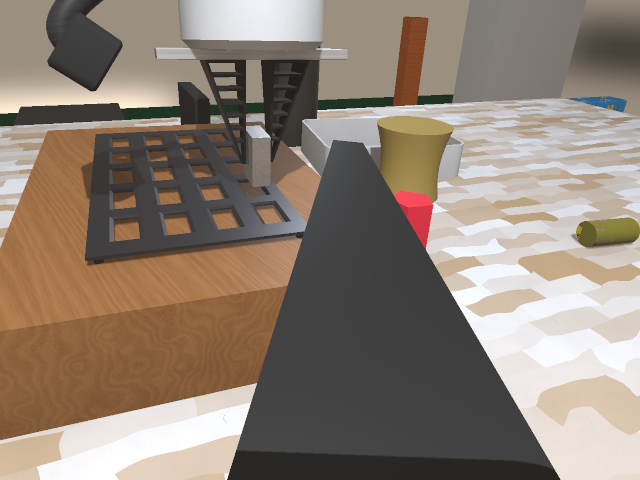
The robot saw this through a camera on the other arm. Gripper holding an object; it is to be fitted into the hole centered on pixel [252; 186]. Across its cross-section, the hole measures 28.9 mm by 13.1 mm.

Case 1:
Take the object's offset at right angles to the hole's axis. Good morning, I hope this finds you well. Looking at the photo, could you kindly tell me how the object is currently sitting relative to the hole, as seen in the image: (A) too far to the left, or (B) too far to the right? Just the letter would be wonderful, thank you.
B
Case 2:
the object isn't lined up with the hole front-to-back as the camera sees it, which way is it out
forward, toward the camera
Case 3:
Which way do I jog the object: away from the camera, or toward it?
away
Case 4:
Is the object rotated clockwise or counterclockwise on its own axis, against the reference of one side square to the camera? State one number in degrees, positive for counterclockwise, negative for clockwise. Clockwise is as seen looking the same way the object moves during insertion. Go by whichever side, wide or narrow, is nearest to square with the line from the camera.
+13
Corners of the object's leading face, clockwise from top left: [243, 172], [260, 171], [270, 185], [252, 187]
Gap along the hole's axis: 9.7 mm
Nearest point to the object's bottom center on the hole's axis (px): [252, 173]
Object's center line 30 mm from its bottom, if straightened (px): [256, 134]
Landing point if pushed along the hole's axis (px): [256, 192]
